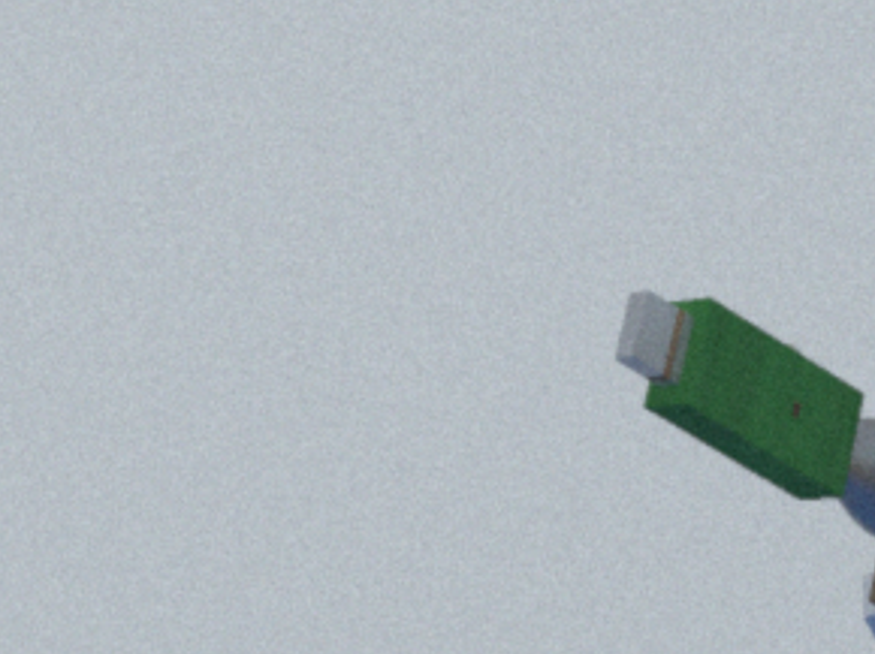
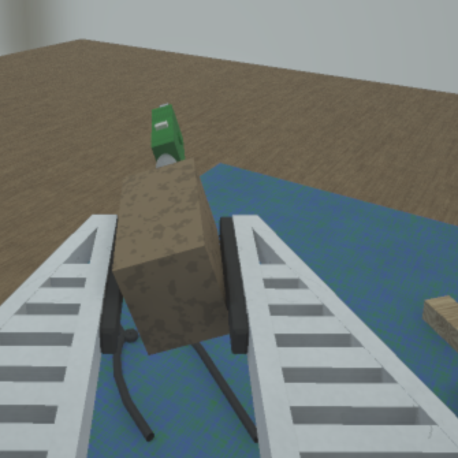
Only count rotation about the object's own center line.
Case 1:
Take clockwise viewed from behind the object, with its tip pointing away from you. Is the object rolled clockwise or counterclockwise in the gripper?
counterclockwise

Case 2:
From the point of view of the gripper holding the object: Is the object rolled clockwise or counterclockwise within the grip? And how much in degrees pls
17° counterclockwise
